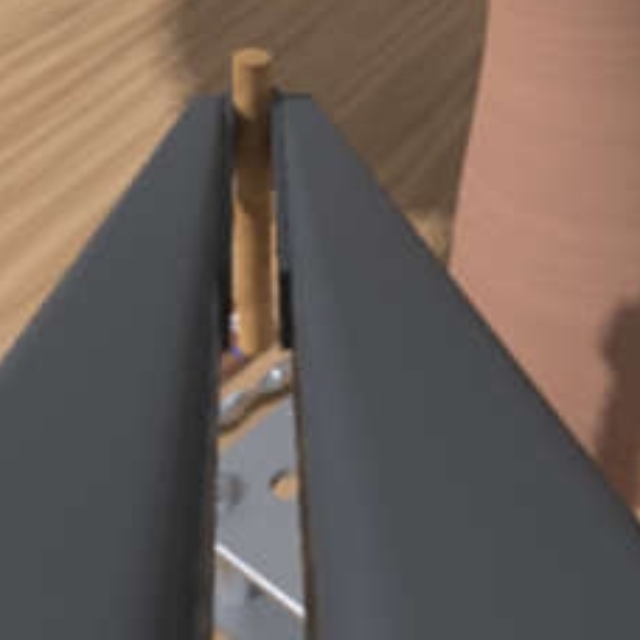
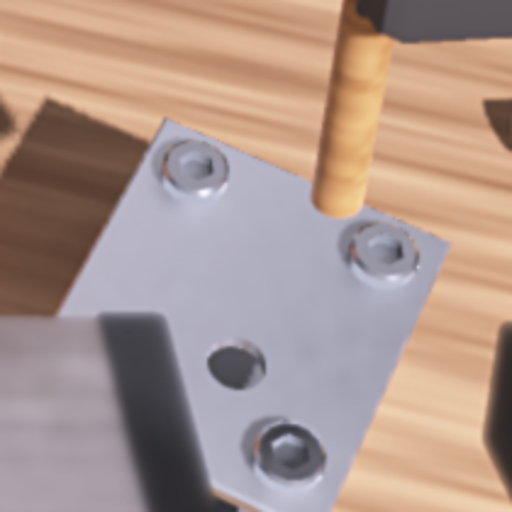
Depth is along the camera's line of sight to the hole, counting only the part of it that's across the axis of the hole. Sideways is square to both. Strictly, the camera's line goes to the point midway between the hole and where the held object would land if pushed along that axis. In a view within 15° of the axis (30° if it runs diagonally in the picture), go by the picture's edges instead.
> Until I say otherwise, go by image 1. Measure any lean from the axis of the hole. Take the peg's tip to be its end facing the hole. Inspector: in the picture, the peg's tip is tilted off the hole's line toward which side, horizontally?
Left
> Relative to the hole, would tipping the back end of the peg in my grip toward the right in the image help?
No
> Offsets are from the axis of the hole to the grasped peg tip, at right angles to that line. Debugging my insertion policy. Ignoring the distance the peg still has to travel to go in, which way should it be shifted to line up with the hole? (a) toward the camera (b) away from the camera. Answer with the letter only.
b
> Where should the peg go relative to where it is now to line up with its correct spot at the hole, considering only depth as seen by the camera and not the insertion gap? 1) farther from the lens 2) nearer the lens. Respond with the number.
1
